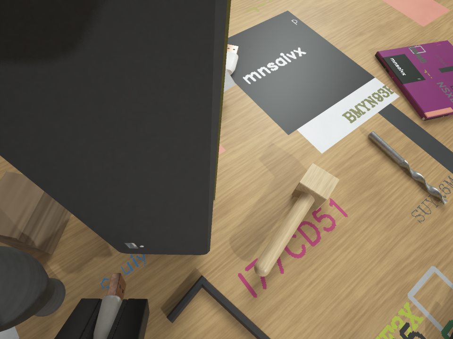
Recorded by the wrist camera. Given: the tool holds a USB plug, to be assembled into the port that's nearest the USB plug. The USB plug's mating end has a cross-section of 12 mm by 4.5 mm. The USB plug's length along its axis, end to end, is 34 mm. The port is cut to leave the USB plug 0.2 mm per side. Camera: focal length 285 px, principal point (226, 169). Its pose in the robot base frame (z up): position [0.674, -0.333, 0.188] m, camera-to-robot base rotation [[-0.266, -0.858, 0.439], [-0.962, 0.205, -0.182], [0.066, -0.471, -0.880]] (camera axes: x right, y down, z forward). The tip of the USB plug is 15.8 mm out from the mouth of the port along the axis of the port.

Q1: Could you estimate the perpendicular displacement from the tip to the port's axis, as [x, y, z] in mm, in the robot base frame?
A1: [-1.4, -5.0, 6.3]
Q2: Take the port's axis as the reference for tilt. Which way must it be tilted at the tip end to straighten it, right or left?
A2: left
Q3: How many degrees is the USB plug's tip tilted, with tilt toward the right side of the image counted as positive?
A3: 2.7°
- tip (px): (119, 278)
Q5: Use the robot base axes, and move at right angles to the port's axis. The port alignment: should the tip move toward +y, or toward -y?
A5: -y
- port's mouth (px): (131, 245)
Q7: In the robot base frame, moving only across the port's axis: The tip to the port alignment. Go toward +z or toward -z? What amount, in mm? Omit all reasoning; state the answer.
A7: +z, 6 mm
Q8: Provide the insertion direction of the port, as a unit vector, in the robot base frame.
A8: [0.96, -0.27, 0.00]
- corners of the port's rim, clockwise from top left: (124, 242), (133, 243), (138, 248), (129, 248)
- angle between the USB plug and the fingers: 19.6°
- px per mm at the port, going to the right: 2.0
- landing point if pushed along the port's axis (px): (124, 248)
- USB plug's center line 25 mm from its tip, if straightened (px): (110, 333)
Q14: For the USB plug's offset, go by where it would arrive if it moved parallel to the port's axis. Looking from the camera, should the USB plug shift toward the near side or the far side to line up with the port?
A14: Near side
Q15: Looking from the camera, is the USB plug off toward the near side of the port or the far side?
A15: Far side
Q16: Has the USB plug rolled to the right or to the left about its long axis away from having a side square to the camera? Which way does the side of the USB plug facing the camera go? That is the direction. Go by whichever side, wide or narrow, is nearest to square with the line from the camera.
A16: left
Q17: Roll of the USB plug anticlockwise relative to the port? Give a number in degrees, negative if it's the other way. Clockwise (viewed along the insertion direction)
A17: 3.8
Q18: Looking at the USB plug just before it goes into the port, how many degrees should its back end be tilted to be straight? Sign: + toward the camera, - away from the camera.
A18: -20.0°
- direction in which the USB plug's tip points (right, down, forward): [-0.06, -0.67, 0.74]
